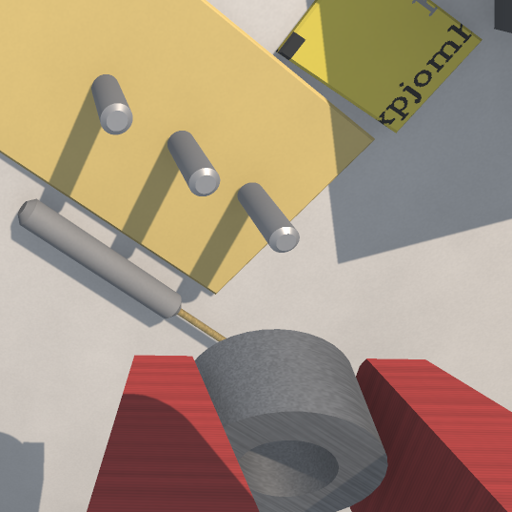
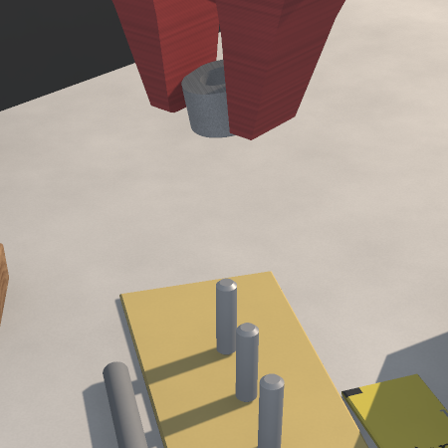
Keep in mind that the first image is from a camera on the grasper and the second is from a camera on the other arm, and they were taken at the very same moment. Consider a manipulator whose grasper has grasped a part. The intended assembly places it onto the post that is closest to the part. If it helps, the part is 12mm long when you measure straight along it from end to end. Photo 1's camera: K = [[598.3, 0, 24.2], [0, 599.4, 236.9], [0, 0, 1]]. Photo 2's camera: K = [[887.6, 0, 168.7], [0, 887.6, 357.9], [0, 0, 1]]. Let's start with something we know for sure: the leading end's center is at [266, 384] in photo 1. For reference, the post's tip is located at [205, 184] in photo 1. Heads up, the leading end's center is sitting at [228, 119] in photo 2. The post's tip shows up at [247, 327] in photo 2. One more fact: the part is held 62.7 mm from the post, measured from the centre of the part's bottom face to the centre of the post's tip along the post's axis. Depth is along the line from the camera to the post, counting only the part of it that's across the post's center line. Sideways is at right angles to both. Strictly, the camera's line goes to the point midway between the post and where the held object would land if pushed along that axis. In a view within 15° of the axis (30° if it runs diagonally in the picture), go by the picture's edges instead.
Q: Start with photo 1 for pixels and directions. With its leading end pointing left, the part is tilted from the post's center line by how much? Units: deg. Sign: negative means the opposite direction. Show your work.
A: Leading end at [266, 384]
10 mm back along its center line: [283, 455]
If it were straight, that would be at [296, 447]
The difference has a component of 15.7 px left
At about 9.38 px/mm, that's 15.7 / 9.38 = 1.7 mm
Its tail end leans asin(1.7 / 10) = 10° that way, so its leading end points right
=> -10
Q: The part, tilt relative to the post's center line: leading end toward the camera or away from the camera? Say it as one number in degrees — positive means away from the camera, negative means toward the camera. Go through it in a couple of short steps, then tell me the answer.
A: If it were straight, the part would be seen about 46° from end-on
It's seen about 50° from end-on
Its tail end leans 50 - 46 = 4° away from the camera, so its leading end points toward the camera
=> -4
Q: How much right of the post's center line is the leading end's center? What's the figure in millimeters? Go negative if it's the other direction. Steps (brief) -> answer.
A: Leading end at [266, 384], post at [205, 184]
Gap along the axis ≈ 62.7 mm
Pushed straight on, it lands at [171, 184]
Its miss has a component of 30.2 px left
Scale that way ≈ 4.81 px/mm
Offset = 30.2 / 4.81 = 6.3 mm
=> -6.3
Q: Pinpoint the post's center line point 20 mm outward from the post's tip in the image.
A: [231, 227]
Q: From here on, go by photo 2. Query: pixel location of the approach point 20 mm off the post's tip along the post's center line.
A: [248, 270]
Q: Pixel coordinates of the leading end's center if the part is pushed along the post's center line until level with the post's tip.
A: [228, 317]
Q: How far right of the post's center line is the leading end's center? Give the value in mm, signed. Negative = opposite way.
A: -5.7
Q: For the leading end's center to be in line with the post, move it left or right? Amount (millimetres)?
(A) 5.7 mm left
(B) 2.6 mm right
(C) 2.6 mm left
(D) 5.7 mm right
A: D
